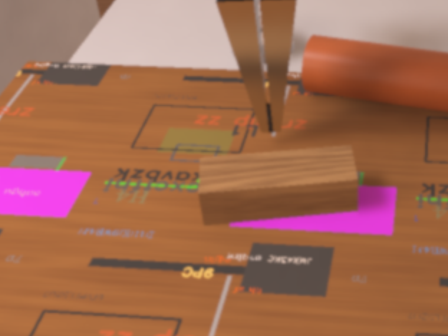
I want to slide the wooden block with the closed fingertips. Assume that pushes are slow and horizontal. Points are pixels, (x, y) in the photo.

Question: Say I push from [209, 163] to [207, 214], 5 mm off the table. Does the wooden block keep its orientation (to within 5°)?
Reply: No
